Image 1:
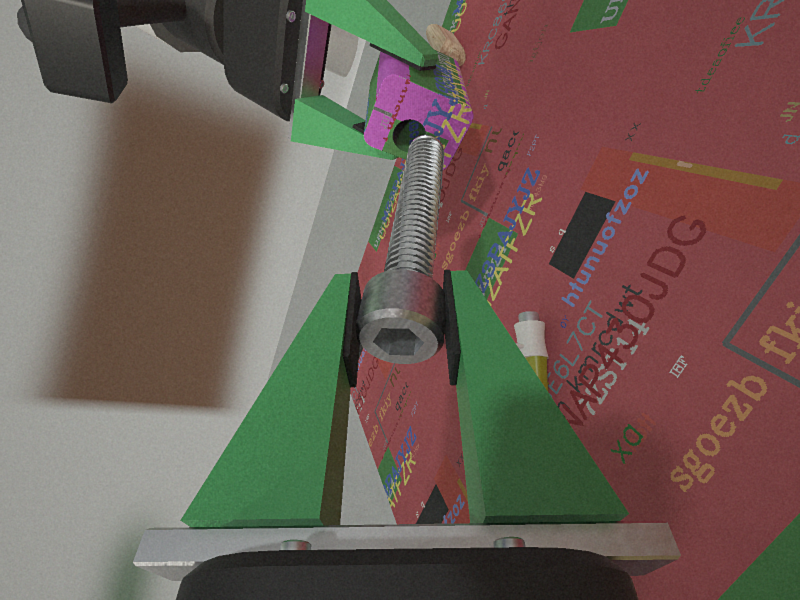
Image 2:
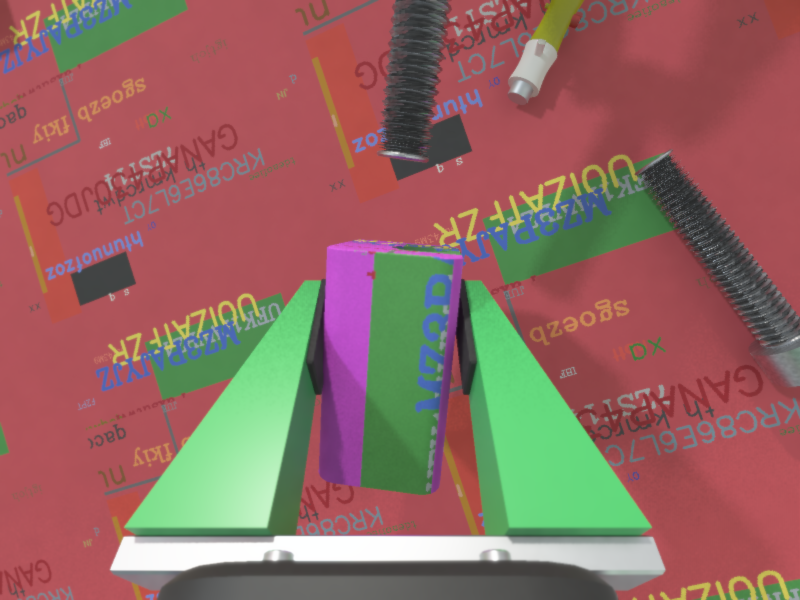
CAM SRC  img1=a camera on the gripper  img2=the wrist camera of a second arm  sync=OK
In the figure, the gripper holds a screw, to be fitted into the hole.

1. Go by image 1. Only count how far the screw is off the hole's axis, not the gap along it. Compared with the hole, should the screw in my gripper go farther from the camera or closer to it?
It should go farther from the camera.
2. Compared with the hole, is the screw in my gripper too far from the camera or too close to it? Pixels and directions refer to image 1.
It's too close to the camera.
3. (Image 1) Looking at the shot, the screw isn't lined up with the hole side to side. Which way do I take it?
Left
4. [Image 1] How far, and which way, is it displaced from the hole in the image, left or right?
7.3 mm right
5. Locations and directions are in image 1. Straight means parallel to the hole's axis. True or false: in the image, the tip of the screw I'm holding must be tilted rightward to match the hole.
False
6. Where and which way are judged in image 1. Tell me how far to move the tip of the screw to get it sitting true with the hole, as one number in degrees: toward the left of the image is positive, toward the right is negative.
7°
